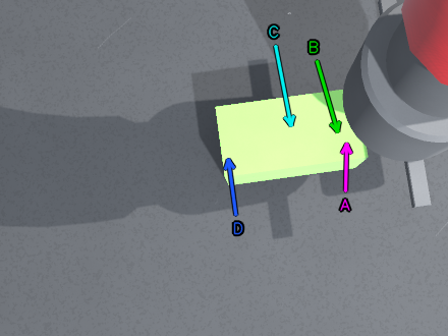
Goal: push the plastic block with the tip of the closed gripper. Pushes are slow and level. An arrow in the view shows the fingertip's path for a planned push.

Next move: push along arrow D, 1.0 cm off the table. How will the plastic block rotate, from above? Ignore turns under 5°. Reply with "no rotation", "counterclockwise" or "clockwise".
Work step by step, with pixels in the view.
The push goes from (235, 214) to (228, 160).
In the view, it goes mostly up.
The center of mass is at (289, 139).
The push's line passes left of the center of mass.
Pushing up, left of the center of mass, turns it clockwise.
Answer: clockwise
